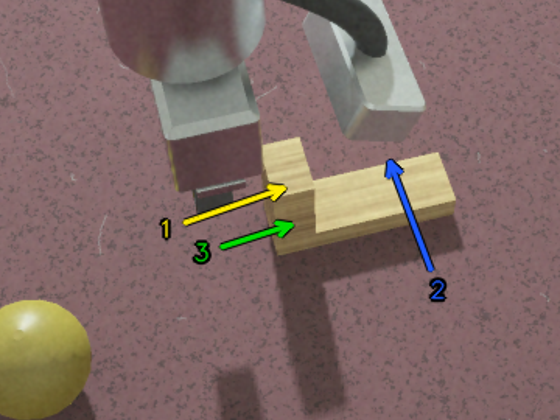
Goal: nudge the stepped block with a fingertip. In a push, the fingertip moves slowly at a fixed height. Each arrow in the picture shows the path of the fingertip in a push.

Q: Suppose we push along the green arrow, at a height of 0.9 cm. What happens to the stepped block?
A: It slides along with almost no turn.
